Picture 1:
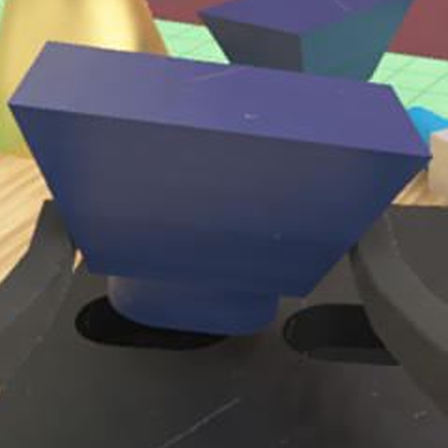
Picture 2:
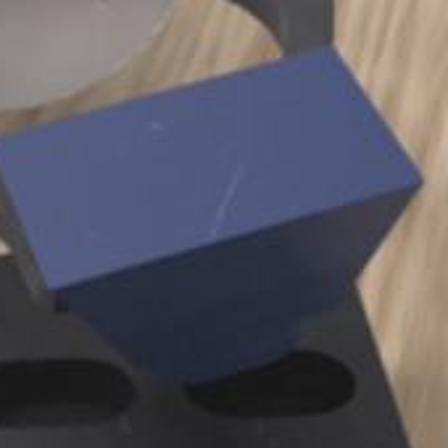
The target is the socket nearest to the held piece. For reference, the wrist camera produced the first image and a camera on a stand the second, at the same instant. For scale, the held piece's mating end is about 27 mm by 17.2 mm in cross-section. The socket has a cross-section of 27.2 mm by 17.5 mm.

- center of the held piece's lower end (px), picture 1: (192, 306)
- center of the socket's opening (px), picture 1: (156, 319)
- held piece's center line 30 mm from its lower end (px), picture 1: (216, 126)
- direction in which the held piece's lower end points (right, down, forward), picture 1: [-0.13, 0.93, 0.34]
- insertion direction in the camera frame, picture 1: [0.04, 0.91, 0.42]
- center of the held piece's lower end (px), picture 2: (221, 338)
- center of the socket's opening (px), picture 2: (269, 382)
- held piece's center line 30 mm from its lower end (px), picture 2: (203, 186)
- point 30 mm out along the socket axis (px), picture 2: (280, 216)
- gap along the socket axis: 5.5 mm
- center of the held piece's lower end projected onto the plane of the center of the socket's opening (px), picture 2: (219, 368)
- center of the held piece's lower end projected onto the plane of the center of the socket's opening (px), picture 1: (193, 336)

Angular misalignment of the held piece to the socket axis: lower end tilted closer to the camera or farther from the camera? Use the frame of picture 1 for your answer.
closer

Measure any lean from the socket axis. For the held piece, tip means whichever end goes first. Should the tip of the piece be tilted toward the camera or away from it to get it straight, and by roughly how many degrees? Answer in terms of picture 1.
Away from the camera, 4°

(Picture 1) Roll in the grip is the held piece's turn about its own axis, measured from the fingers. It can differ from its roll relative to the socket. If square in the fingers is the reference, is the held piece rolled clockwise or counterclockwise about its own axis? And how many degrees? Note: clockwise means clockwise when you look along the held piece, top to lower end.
0°

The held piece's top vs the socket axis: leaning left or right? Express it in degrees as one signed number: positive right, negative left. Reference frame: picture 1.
10

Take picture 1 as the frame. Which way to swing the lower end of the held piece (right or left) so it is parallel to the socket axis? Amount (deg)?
right, 10°

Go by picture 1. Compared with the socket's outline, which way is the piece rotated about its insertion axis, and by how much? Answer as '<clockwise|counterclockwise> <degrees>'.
counterclockwise 11

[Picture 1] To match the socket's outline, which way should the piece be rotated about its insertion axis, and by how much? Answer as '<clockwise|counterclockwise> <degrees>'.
clockwise 11

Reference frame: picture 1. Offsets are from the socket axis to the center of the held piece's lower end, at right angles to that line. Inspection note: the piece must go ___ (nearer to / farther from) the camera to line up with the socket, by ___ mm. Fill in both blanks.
Farther from, 6.1 mm

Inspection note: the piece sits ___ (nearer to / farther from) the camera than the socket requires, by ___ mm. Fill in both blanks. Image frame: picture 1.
Nearer to, 6.1 mm

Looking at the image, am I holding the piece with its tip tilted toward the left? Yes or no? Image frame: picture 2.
No

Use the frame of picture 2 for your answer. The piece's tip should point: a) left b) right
a
